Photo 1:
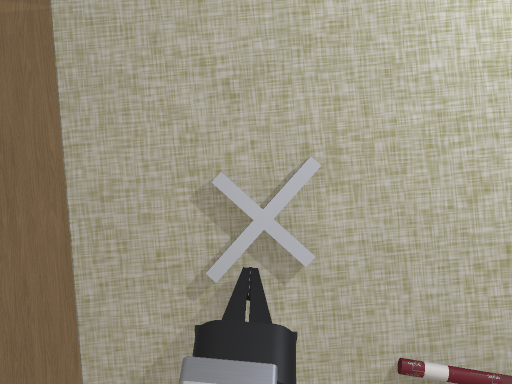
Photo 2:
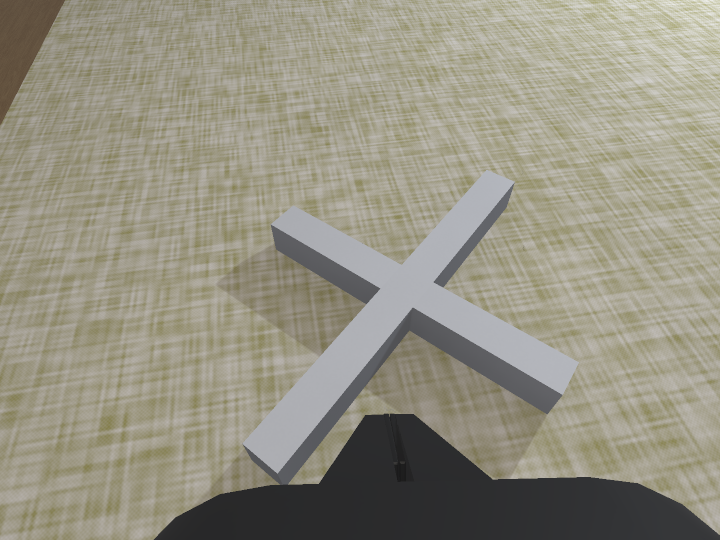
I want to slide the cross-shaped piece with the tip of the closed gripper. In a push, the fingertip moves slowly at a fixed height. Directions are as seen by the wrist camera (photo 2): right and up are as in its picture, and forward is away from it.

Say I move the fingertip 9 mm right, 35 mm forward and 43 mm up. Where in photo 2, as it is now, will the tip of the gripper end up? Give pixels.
[406, 291]

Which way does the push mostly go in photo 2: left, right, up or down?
up

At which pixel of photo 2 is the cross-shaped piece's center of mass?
[405, 297]

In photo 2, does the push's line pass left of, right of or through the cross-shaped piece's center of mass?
Through it

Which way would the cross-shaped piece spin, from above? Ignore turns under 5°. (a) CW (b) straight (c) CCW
b
